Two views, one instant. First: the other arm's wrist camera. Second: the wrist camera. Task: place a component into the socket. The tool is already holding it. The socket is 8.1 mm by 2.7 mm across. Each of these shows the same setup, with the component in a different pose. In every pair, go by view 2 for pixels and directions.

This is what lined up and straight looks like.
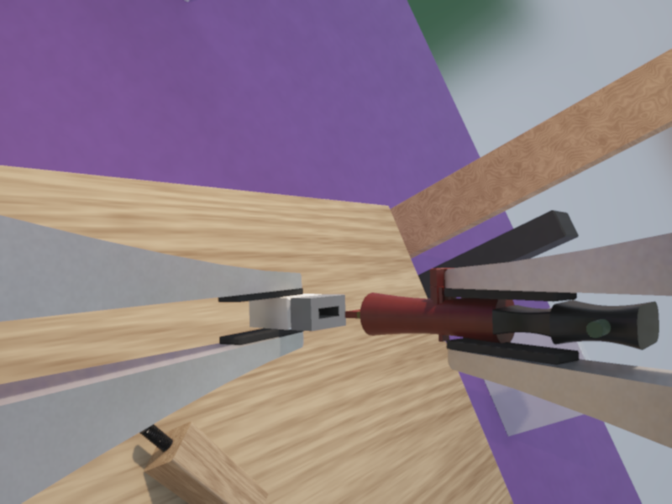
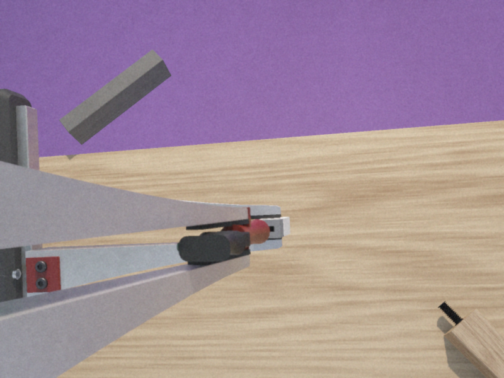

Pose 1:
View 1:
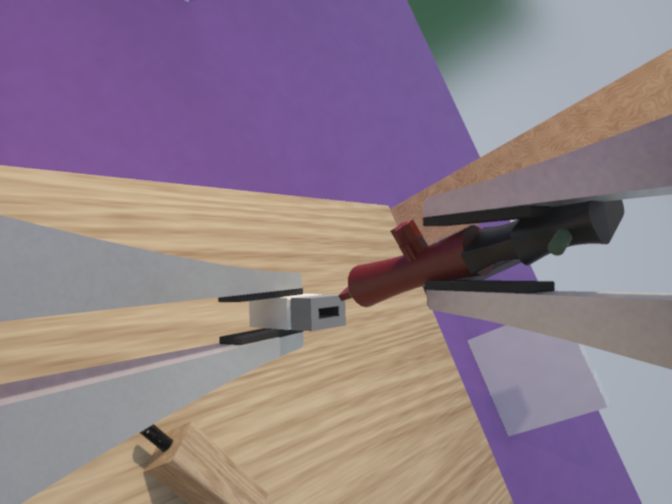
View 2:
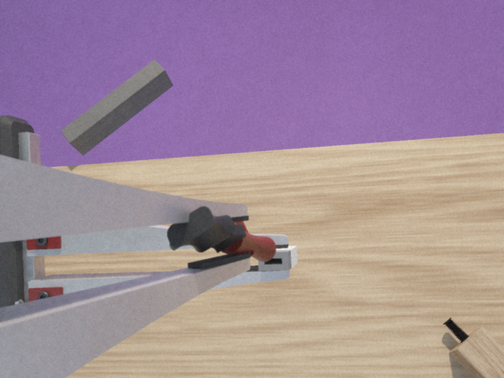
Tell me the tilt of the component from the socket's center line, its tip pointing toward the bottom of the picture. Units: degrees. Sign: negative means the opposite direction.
13
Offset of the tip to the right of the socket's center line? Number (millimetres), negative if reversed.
-0.2
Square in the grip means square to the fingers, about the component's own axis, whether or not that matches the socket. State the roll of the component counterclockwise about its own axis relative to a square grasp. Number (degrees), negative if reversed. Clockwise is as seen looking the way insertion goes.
28
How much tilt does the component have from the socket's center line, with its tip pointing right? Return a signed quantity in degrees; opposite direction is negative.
8
